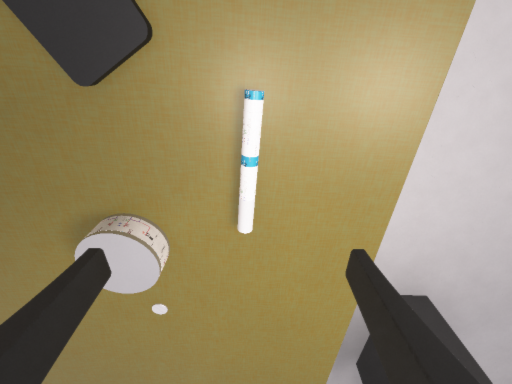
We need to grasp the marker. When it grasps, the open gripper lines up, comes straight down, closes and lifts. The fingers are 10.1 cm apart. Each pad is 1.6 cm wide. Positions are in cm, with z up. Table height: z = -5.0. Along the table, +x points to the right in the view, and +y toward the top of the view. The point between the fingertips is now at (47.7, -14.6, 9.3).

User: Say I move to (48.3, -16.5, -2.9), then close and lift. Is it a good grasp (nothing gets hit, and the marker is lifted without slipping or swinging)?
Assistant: No

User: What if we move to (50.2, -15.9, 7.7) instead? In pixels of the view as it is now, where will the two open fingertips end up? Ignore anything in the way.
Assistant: (183, 256) and (380, 257)

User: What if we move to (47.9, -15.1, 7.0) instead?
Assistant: (138, 236) and (333, 237)
